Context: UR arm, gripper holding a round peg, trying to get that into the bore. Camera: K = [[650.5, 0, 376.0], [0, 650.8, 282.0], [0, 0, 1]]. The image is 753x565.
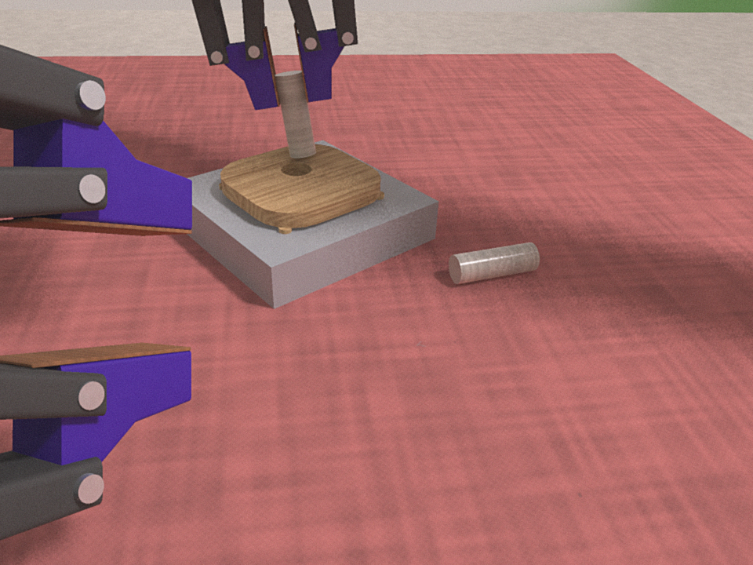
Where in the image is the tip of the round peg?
(303, 154)
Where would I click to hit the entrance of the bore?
(296, 169)
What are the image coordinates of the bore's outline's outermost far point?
(296, 162)
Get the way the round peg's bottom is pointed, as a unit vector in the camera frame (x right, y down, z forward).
[0.13, 0.89, 0.44]
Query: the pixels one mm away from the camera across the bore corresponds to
1.0
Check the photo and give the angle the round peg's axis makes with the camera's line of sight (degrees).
76°
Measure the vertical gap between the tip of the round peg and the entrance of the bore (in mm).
1.4 mm
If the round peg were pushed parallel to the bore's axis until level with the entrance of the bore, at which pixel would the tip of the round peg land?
(303, 157)
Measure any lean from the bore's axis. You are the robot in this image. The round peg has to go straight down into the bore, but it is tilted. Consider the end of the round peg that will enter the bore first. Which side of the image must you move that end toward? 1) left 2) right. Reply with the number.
1
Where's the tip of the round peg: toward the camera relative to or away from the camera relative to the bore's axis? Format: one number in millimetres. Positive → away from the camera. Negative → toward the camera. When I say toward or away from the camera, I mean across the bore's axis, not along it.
12.9
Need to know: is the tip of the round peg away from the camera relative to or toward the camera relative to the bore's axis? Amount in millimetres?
Away, 12.9 mm
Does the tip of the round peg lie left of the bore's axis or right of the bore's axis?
Right
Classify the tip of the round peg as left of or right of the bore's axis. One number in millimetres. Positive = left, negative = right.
-3.2
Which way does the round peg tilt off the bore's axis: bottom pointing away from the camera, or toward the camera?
Toward
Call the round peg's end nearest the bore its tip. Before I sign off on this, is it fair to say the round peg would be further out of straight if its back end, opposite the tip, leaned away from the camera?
Yes
